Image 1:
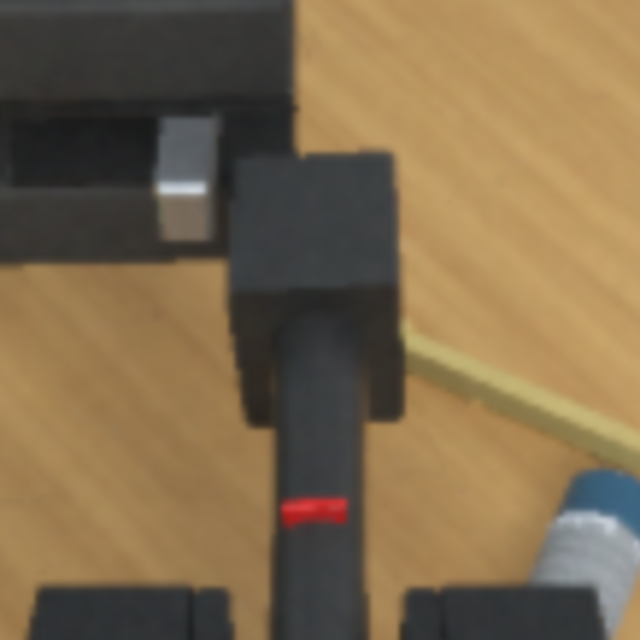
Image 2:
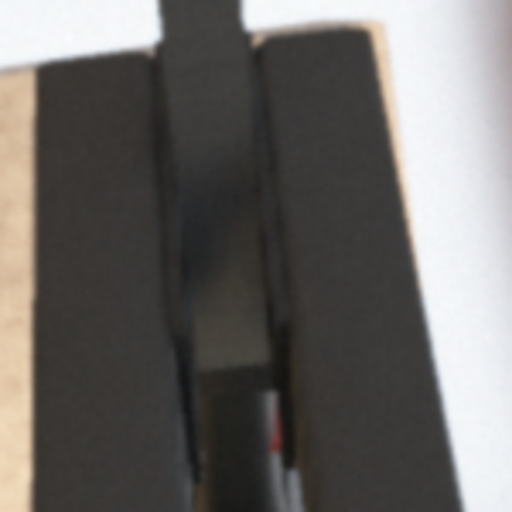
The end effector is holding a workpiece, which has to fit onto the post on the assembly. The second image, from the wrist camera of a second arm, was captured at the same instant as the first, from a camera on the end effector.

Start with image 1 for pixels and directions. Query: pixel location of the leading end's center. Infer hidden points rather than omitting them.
(319, 225)
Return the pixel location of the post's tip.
(184, 217)
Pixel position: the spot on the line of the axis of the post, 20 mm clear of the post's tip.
(169, 419)
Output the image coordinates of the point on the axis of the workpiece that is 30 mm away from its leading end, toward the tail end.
(319, 545)
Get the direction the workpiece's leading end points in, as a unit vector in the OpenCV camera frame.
[0.00, -0.84, 0.55]
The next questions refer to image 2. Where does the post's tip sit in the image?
(231, 346)
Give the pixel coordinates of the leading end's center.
(214, 237)
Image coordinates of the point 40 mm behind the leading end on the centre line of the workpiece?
(238, 482)
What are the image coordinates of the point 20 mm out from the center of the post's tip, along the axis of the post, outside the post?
(244, 477)
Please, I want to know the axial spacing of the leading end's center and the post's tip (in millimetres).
0.2 mm
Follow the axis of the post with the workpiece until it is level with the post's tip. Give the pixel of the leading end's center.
(214, 236)
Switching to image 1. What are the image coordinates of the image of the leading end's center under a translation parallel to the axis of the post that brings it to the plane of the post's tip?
(319, 223)
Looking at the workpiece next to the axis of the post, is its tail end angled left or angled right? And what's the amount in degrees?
0 degrees
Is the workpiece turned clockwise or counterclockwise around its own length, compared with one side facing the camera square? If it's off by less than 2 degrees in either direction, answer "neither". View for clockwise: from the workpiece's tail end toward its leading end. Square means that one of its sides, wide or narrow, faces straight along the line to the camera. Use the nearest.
Counterclockwise
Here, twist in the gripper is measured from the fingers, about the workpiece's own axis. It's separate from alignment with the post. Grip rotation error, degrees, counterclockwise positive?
+4°
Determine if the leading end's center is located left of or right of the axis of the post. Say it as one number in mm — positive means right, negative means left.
10.0
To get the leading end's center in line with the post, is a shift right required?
No
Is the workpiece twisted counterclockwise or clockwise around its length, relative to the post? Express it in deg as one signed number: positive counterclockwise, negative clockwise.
4
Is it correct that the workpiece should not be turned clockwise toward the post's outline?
No
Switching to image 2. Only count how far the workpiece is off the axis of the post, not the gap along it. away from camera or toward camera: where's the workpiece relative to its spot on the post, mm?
away from camera, 10.0 mm
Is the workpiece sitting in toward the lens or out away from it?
out
